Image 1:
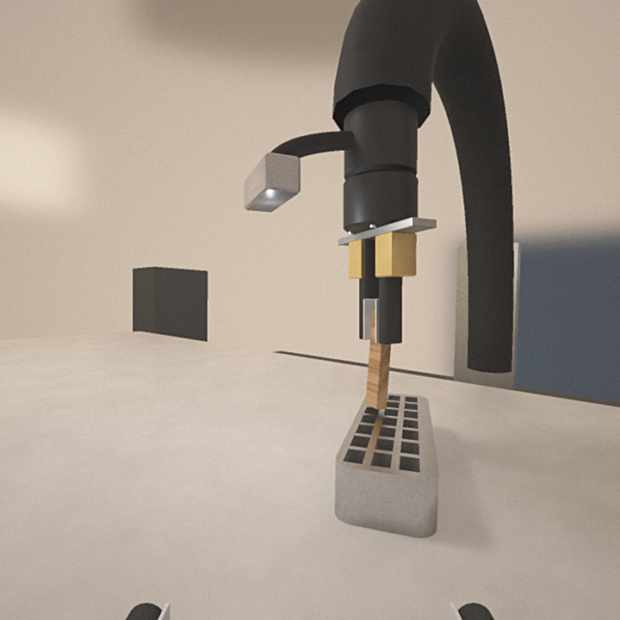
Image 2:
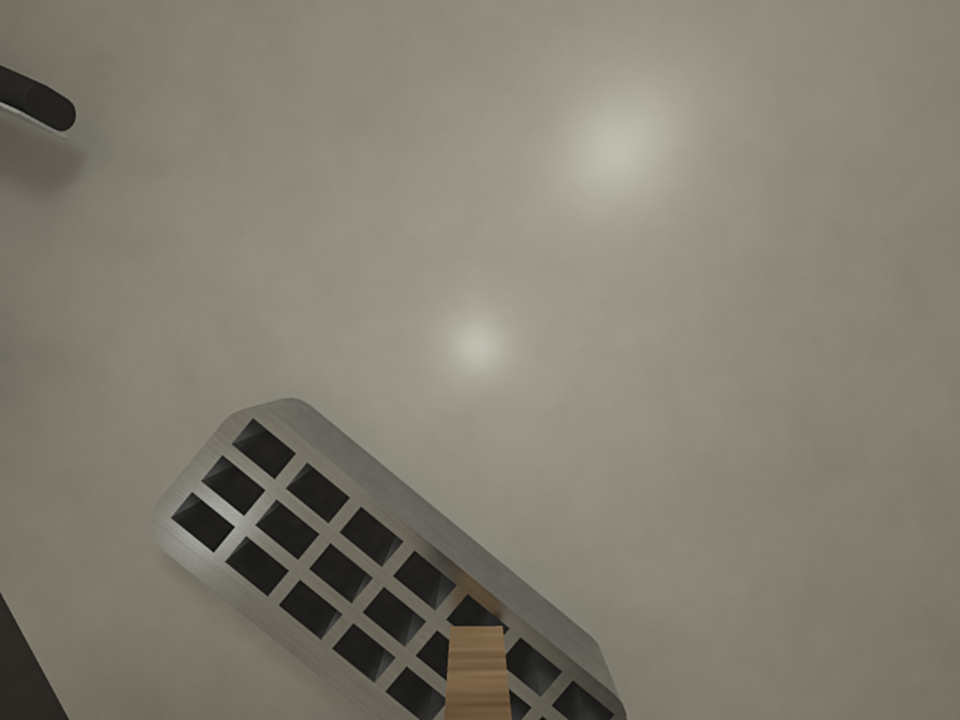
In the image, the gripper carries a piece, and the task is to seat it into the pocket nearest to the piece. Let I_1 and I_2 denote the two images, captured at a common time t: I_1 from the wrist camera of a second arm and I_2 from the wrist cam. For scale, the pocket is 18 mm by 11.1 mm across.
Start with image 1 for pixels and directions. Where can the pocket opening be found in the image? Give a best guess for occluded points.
(372, 410)
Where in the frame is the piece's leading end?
(375, 406)
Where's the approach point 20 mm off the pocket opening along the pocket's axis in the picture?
(372, 386)
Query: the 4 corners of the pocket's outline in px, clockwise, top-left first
(366, 406), (379, 408), (377, 414), (363, 413)
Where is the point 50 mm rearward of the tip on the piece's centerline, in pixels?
(380, 347)
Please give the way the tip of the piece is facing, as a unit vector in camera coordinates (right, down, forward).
[-0.07, 1.00, 0.00]
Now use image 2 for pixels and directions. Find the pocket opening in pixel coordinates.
(477, 624)
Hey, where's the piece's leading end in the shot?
(476, 639)
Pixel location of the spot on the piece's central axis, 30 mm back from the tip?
(477, 715)
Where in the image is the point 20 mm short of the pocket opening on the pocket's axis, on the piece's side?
(477, 663)
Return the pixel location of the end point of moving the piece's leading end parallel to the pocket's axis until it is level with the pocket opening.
(476, 633)
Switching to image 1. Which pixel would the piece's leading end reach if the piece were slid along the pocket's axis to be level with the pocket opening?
(375, 410)
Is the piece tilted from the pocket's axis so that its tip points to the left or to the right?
left
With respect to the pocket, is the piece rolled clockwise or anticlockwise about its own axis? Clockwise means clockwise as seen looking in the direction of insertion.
anticlockwise
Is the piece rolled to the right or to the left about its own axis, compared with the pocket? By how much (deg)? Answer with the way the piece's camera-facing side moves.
right, 40°
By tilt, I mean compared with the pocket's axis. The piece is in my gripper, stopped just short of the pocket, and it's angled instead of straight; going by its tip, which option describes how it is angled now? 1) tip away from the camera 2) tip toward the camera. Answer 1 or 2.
2
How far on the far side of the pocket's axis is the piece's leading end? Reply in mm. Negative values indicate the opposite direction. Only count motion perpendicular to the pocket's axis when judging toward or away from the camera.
1
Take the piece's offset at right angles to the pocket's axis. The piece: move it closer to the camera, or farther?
Closer
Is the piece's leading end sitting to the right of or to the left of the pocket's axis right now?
right
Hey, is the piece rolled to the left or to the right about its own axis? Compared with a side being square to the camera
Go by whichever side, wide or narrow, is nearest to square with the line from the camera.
right
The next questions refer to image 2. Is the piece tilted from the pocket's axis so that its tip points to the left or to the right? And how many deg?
left, 1°
